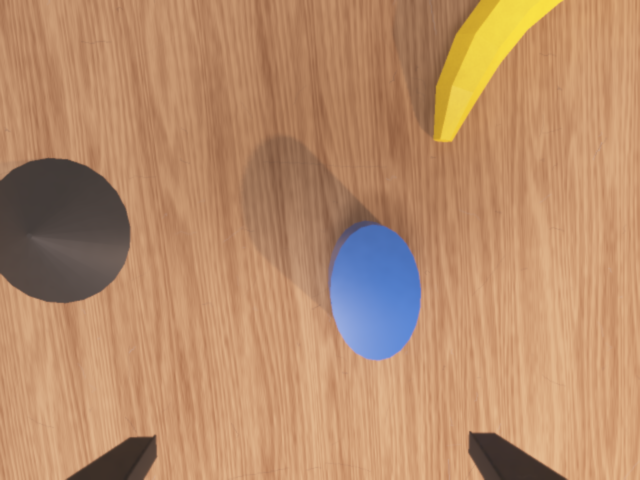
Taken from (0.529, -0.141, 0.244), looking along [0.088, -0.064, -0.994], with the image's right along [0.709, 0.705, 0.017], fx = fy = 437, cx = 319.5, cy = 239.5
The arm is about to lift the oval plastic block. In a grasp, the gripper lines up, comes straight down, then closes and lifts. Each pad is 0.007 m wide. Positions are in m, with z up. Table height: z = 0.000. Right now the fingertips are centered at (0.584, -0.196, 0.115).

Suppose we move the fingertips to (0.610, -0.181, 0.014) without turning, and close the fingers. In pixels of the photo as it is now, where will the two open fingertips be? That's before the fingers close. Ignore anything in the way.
(278, 351) and (456, 349)

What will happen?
It slips out as the fingers close.

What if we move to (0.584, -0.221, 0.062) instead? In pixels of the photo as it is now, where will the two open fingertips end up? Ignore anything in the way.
(161, 414) and (383, 411)
